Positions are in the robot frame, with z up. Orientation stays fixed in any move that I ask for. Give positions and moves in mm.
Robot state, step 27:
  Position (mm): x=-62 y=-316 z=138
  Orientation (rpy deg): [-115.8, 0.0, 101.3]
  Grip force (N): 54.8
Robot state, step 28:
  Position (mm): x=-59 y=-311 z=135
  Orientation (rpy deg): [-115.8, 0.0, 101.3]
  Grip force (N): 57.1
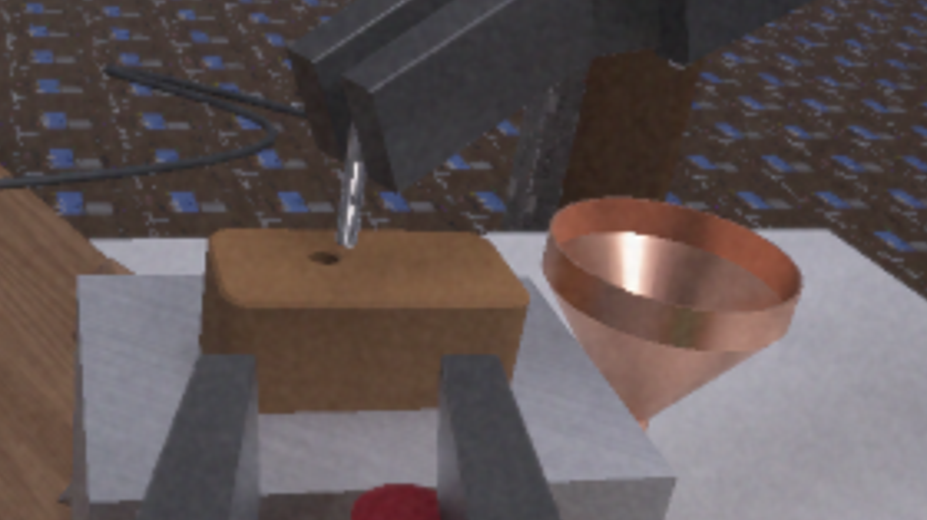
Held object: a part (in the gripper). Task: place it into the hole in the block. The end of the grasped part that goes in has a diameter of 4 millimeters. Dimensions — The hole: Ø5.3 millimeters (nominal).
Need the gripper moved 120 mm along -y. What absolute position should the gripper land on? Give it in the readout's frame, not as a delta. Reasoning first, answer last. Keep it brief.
Now at x=-59 y=-311 z=135
Move by x=0 y=-120 z=0
x: -59 + 0 = -59
y: -311 - 120 = -431
z: 135 + 0 = 135
Answer: x=-59 y=-431 z=135
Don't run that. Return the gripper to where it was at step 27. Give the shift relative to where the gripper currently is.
x=-3 y=-5 z=3
